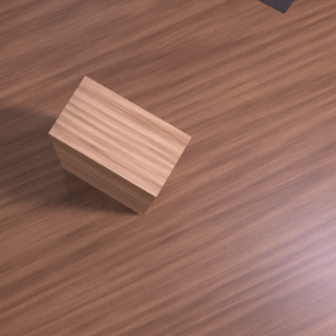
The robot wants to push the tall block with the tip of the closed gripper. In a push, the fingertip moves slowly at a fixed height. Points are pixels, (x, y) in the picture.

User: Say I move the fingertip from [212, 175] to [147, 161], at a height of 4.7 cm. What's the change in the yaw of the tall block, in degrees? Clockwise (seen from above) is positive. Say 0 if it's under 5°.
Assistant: 0
